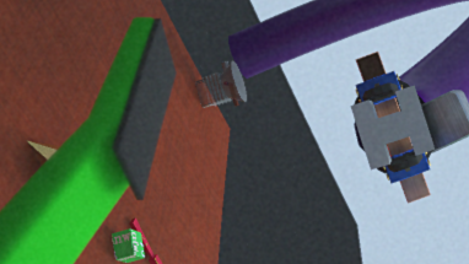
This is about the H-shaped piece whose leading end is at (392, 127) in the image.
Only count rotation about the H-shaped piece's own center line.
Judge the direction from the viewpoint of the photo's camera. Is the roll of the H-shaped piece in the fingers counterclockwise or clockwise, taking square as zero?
clockwise

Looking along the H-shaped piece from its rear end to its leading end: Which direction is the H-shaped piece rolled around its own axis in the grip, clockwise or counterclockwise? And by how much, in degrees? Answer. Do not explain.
counterclockwise, 2 deg

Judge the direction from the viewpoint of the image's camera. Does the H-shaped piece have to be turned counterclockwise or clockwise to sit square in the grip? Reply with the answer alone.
counterclockwise
